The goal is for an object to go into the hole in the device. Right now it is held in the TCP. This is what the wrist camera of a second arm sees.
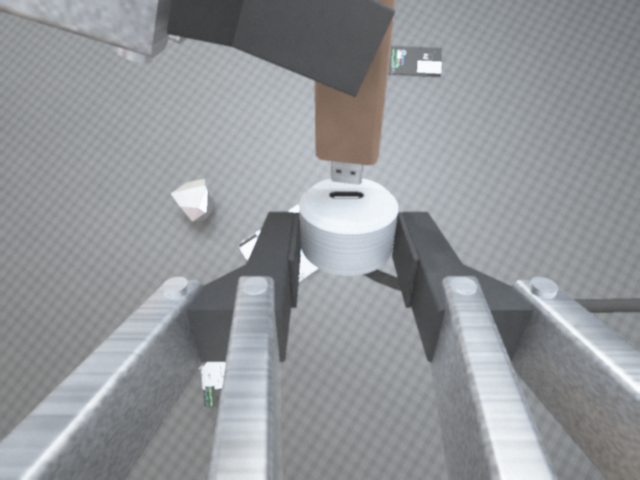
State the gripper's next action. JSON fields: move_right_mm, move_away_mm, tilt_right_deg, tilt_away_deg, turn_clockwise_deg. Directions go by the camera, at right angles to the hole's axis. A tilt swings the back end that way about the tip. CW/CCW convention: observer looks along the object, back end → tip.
{"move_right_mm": 0.3, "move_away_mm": 2.6, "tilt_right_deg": 0, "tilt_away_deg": 0, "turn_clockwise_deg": -14}
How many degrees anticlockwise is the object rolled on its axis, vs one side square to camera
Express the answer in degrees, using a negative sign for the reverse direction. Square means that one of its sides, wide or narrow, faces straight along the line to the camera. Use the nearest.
-10
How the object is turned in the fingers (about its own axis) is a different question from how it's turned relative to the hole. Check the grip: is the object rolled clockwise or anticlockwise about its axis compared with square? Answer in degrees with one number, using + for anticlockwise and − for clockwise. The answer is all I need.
-19
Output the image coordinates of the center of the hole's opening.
(346, 195)
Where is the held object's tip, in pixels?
(346, 181)
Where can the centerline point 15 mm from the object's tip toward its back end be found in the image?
(349, 124)
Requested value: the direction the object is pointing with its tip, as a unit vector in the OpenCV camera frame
[0.00, 0.80, 0.60]
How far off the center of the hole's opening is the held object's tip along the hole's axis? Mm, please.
5.7 mm
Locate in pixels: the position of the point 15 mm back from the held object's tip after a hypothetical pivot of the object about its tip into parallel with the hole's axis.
(348, 124)
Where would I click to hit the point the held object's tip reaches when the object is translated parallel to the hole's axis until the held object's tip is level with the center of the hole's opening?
(345, 200)
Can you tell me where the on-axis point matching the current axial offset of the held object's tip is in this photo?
(347, 176)
